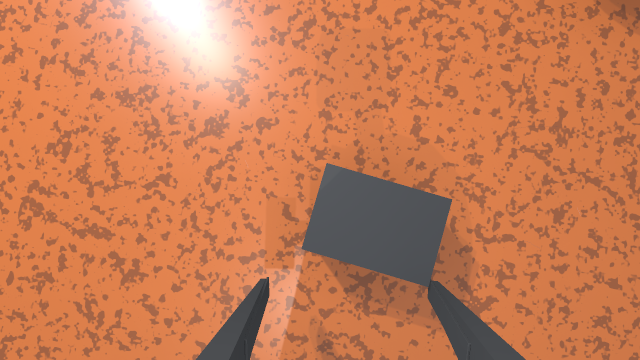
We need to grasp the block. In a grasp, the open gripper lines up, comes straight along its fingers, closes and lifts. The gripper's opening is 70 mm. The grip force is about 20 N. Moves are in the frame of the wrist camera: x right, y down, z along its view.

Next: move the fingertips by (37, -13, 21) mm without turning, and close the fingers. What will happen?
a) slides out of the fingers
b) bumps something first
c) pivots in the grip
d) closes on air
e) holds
b

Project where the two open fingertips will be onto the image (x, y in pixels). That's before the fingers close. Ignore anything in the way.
(349, 248) and (488, 249)

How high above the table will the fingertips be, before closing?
17 mm

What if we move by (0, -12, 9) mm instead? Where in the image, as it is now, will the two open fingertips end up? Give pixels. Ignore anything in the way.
(272, 255) and (421, 257)

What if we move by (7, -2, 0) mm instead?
(284, 282) and (443, 284)
